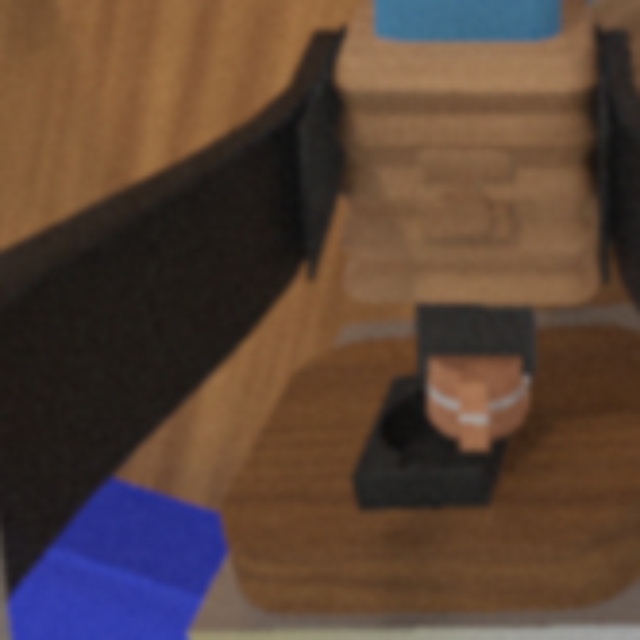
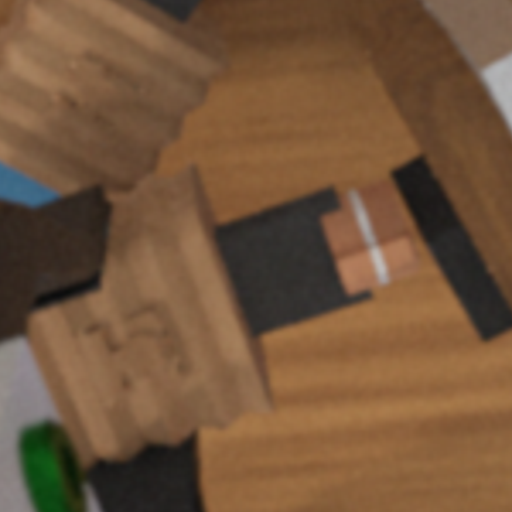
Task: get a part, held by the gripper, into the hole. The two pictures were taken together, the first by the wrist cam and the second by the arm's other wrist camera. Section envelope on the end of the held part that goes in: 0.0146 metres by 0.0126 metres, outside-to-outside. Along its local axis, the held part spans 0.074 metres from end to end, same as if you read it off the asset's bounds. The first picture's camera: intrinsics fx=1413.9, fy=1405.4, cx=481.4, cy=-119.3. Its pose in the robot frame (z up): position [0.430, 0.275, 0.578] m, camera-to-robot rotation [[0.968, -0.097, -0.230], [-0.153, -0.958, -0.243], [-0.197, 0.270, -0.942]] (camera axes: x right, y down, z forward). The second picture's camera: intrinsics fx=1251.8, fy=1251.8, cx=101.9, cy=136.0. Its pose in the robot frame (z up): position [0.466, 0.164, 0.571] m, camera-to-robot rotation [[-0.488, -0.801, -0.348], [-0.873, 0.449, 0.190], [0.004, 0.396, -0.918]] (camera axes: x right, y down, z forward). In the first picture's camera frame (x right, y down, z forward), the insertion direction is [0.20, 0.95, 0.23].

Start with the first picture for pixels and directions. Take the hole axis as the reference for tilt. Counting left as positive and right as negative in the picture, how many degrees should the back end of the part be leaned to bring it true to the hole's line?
9.9°
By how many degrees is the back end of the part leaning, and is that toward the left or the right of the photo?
9.9°, toward the right.
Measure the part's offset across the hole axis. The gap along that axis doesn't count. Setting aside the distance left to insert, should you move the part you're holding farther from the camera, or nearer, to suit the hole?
Farther
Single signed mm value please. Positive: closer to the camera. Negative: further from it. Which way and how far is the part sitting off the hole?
2.7
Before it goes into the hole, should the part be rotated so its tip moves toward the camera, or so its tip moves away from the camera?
It should be rotated so its tip moves toward the camera.
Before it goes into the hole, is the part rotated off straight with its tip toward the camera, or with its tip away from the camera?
It's rotated with its tip away from the camera.
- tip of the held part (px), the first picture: [477, 410]
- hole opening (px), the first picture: [433, 418]
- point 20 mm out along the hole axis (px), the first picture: [400, 282]
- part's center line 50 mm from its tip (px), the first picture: [469, 47]
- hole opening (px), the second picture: [433, 254]
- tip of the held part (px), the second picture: [404, 224]
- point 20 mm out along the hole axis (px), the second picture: [299, 323]
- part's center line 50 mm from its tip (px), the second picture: [47, 344]
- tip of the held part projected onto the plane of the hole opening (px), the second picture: [413, 220]
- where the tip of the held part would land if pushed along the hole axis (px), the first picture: [479, 418]
